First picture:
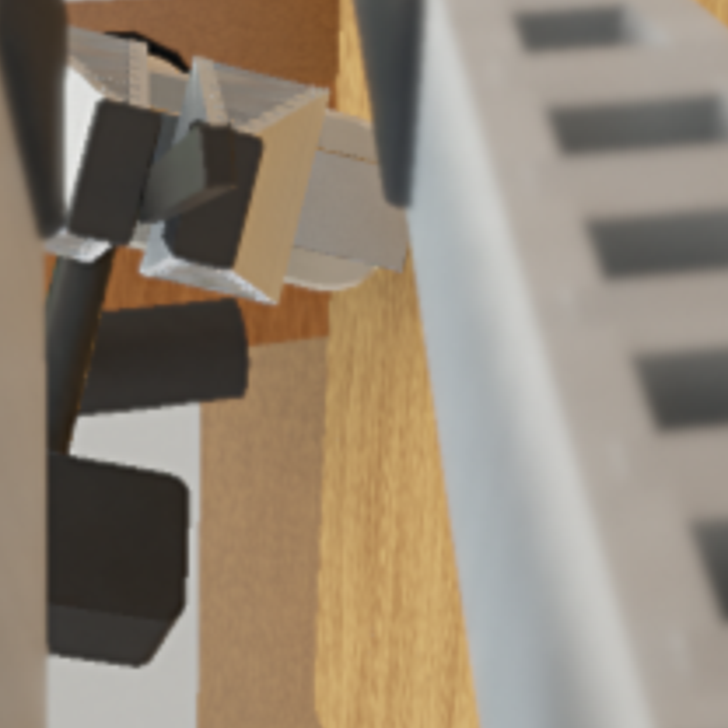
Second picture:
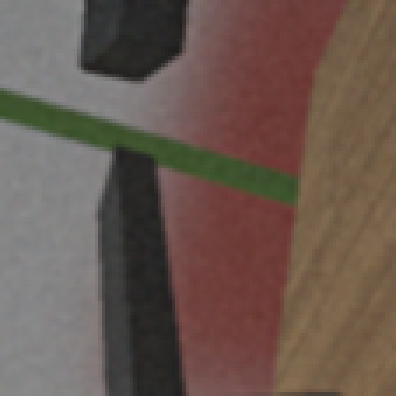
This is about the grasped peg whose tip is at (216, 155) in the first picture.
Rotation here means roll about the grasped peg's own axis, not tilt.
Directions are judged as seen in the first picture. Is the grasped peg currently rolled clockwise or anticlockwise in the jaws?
Anticlockwise
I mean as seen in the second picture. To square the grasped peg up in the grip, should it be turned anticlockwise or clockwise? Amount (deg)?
19° anticlockwise
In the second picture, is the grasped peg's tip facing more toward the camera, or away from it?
Away
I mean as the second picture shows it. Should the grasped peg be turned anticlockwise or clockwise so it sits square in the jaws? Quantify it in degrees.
19° anticlockwise
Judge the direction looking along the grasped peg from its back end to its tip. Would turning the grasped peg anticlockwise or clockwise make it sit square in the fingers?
Anticlockwise
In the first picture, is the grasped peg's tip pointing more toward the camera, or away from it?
Toward
